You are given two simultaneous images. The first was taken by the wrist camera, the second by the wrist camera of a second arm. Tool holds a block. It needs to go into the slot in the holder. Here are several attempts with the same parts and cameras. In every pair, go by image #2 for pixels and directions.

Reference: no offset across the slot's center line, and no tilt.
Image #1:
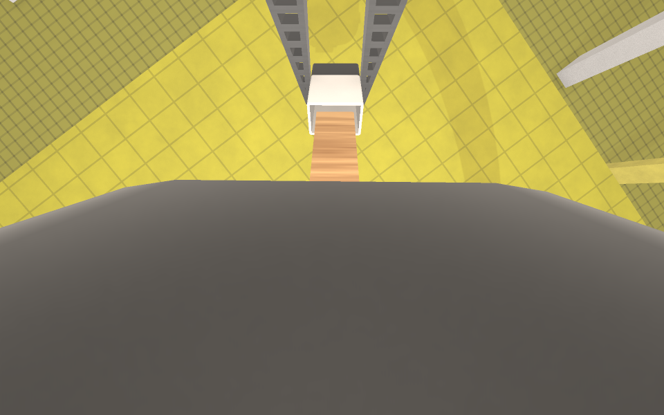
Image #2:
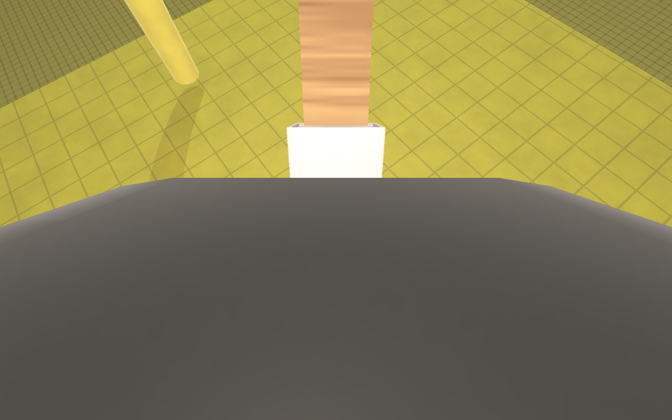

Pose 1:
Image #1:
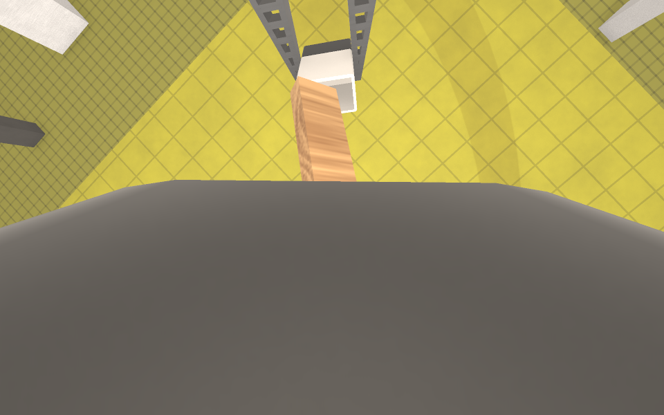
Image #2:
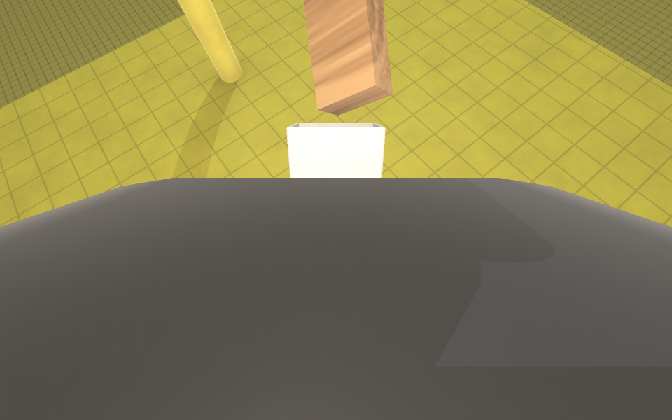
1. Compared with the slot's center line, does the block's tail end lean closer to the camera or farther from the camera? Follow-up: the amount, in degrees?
Farther, 19°

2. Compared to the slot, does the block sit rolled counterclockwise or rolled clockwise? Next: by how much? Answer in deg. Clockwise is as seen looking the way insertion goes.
Clockwise, 37°

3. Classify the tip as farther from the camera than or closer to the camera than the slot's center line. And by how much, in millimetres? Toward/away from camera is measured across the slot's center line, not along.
Closer, 8.8 mm
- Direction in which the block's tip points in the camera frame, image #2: [0.12, 0.99, 0.06]

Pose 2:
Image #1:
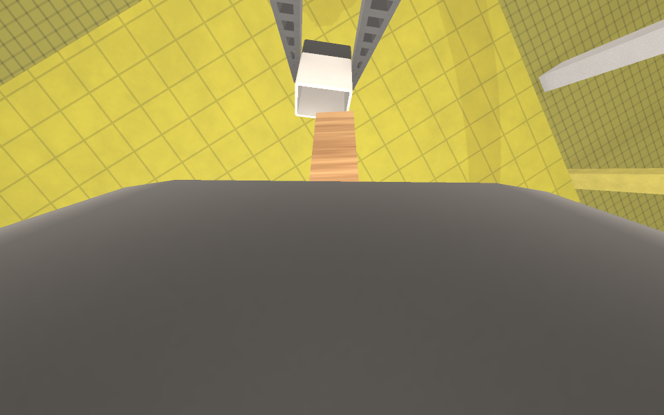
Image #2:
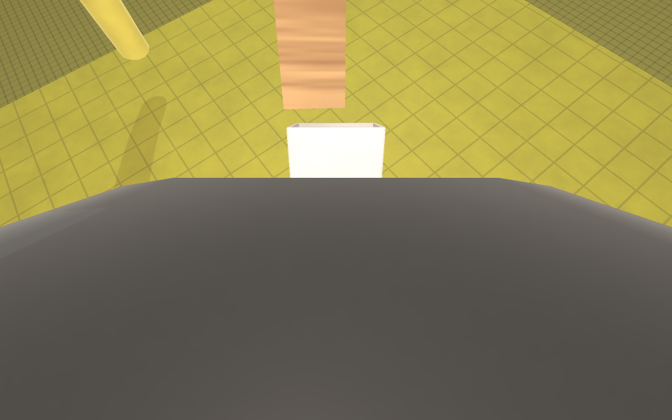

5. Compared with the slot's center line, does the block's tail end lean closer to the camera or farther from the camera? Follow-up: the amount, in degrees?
Closer, 5°

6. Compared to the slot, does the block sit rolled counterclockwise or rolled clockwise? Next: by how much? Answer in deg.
Counterclockwise, 11°

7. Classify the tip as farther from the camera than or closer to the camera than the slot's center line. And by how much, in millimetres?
Farther, 6.6 mm
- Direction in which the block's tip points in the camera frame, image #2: [0.01, 0.89, 0.46]

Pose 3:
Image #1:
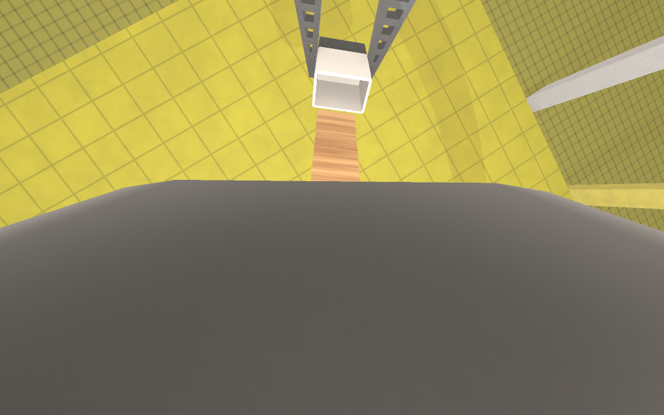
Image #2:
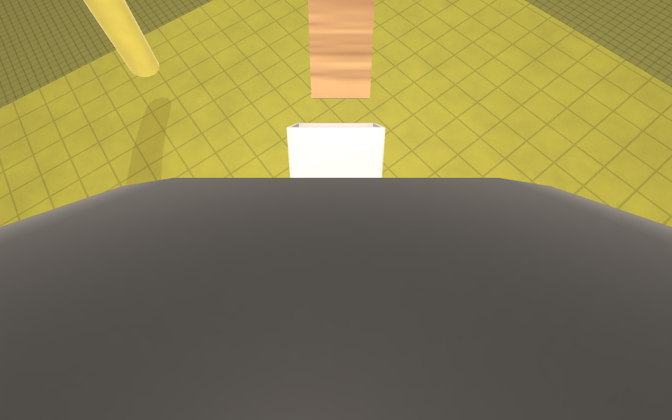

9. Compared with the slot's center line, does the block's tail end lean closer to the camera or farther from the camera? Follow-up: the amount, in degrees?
0°

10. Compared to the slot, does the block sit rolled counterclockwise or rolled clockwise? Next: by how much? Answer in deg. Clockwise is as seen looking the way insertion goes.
0°

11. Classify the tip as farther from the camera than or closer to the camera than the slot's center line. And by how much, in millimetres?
Farther, 12.5 mm
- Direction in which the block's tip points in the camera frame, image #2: [0.00, 0.92, 0.39]

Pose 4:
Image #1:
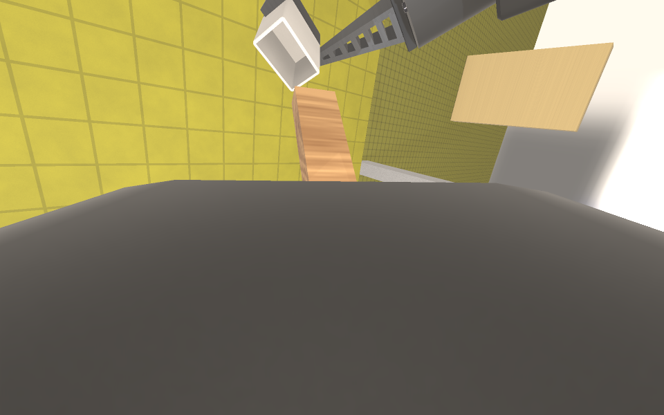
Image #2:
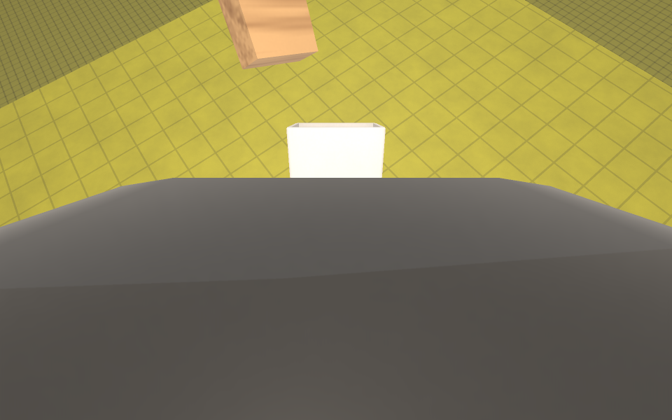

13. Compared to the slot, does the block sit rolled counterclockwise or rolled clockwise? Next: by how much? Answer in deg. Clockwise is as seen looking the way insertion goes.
Counterclockwise, 42°

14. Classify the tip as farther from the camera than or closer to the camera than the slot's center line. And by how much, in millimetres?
Closer, 4.0 mm
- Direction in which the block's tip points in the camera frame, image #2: [0.24, 0.89, 0.39]
